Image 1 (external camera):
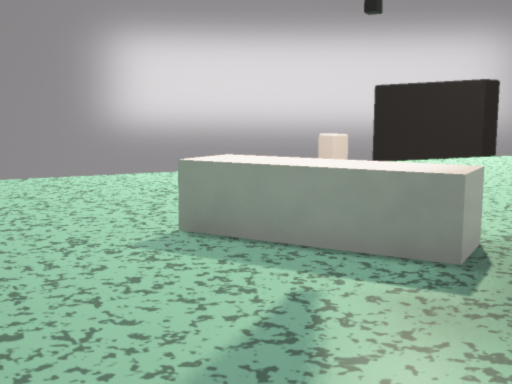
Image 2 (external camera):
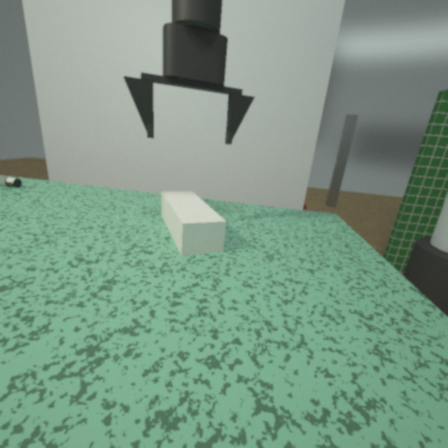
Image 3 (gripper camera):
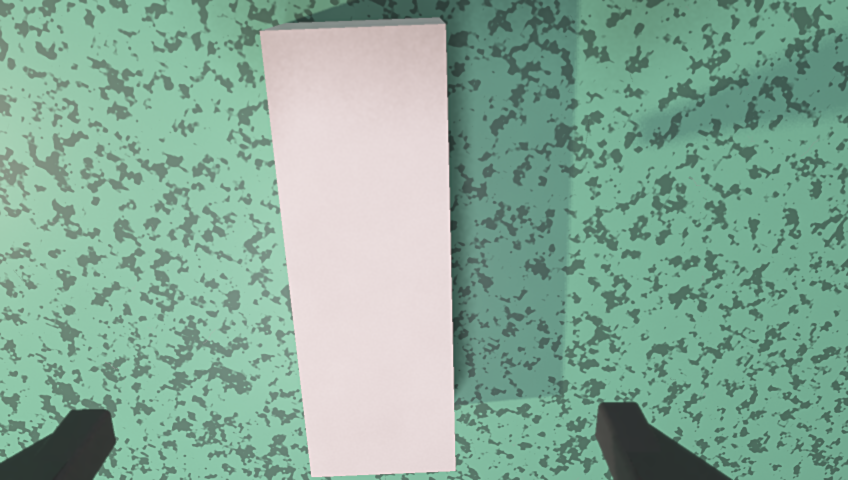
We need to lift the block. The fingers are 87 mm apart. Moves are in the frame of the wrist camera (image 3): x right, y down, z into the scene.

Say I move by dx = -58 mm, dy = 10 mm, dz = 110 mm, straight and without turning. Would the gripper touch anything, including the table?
Yes.

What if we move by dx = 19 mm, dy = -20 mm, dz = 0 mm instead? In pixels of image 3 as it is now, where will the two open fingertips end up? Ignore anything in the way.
[219, 314] and [698, 308]

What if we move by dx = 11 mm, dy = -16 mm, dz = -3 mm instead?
[167, 337] and [660, 331]

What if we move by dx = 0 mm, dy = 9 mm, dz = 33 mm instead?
[180, 427] and [559, 421]

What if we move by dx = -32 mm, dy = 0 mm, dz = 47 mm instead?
[73, 374] and [422, 369]
